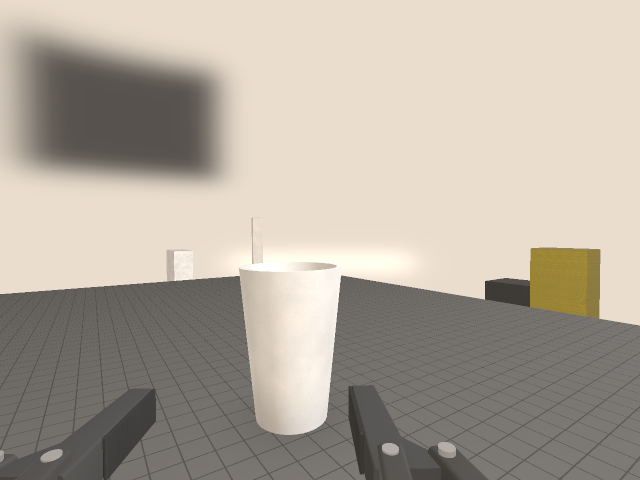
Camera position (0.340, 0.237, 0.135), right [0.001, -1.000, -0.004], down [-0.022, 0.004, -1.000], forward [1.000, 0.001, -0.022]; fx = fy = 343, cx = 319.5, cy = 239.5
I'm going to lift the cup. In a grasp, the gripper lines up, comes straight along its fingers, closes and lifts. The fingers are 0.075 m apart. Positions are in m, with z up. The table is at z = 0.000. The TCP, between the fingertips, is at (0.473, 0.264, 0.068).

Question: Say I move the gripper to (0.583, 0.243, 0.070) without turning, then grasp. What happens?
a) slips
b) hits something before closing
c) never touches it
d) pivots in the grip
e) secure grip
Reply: b

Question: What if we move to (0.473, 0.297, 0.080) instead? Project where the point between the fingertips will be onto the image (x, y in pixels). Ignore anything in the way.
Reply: (169, 372)

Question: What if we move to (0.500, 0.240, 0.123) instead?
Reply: (314, 258)

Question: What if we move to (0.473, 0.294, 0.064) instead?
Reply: (175, 414)

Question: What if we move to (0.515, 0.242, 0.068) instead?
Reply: (311, 362)
